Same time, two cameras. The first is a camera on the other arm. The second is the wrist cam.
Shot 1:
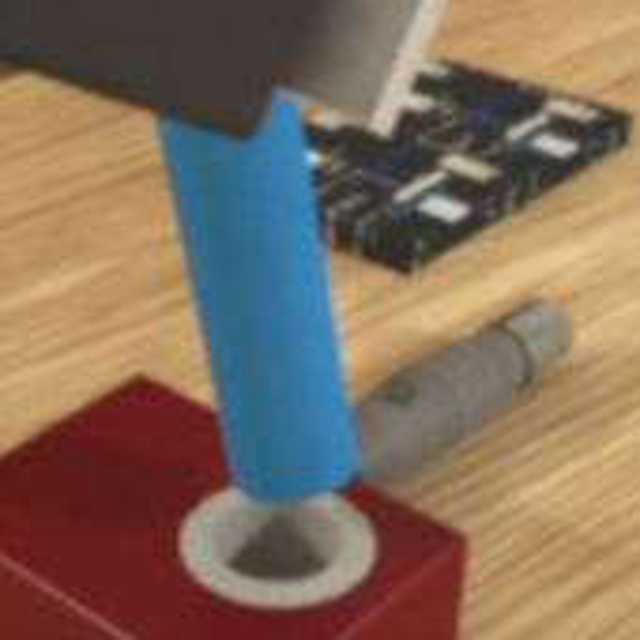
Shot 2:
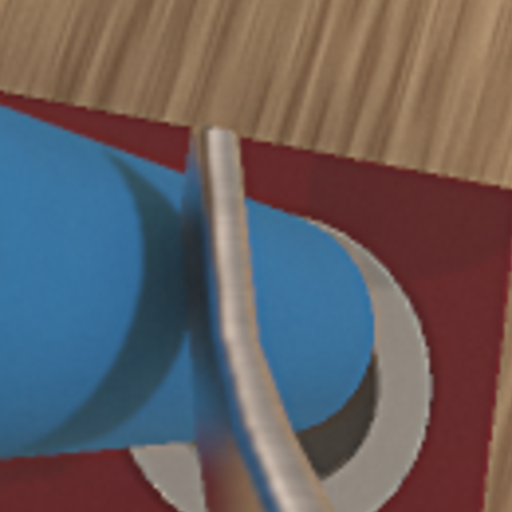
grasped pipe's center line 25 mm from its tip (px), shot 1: (271, 350)
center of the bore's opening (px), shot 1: (276, 538)
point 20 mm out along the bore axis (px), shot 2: (263, 371)
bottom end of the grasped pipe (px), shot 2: (267, 321)

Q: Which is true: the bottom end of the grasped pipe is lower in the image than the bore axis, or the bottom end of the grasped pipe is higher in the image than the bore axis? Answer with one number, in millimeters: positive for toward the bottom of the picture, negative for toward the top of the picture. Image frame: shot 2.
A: -5
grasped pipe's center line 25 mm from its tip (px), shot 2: (209, 312)
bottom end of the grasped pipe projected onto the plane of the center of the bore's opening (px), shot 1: (292, 524)
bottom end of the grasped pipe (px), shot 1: (294, 469)

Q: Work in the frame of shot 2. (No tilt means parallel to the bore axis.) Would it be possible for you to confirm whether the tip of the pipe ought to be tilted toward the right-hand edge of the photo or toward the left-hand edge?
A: It ought to be tilted toward the left-hand edge.
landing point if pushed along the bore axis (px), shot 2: (270, 325)
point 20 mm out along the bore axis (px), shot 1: (278, 452)
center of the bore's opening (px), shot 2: (268, 374)
